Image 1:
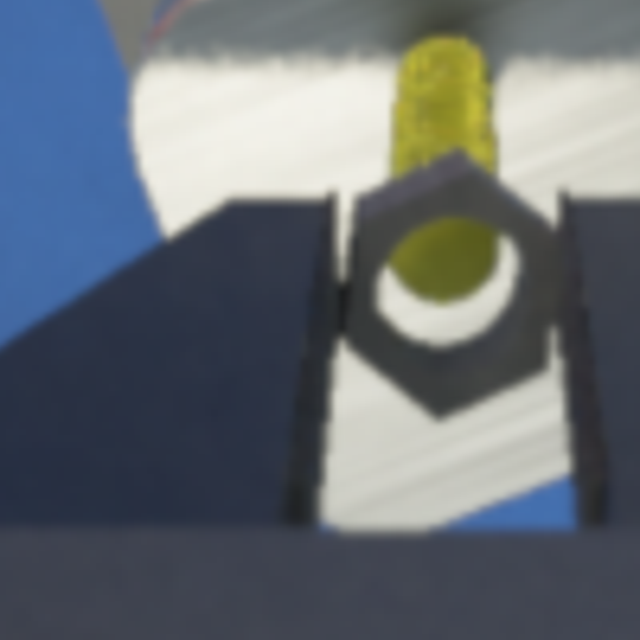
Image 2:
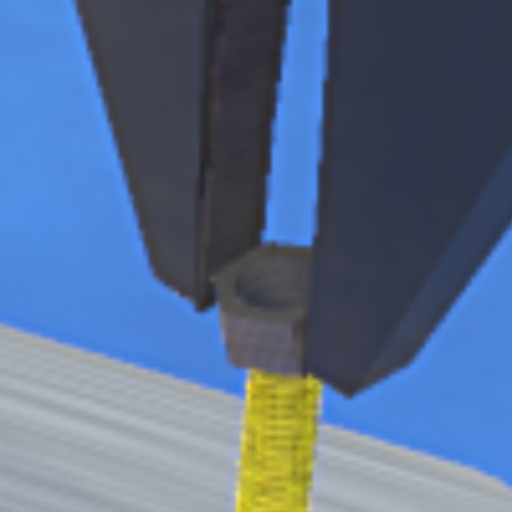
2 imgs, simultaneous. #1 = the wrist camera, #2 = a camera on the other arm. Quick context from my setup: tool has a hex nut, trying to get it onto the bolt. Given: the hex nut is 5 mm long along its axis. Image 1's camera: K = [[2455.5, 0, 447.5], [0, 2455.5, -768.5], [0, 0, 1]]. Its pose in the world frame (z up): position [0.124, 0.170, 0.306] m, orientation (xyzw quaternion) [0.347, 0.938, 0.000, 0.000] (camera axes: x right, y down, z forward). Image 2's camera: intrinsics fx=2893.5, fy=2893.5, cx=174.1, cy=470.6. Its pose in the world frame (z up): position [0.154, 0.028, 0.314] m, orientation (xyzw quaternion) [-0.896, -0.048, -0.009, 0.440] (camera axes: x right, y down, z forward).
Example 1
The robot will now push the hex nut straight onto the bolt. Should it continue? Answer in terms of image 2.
No. Swing the hex nut's back end 10° to the right and 2° further from the camera, pivoting on its leading end. Then slide it straight on.
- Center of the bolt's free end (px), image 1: (443, 248)
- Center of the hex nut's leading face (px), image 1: (443, 265)
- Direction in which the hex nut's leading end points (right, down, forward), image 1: [-0.11, 0.14, 0.98]
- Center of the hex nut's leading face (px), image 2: (287, 336)
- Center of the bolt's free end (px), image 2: (286, 363)
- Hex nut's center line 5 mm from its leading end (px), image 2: (280, 283)
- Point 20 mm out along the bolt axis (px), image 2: (309, 137)
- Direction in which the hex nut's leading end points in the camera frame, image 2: [0.12, 0.77, 0.62]
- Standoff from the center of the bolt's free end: 3 mm
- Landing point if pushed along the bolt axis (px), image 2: (284, 364)
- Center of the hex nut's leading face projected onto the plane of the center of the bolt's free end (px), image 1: (443, 243)
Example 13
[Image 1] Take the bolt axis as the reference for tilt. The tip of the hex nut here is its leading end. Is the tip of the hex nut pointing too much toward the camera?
No
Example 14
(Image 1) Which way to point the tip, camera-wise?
Toward the camera.
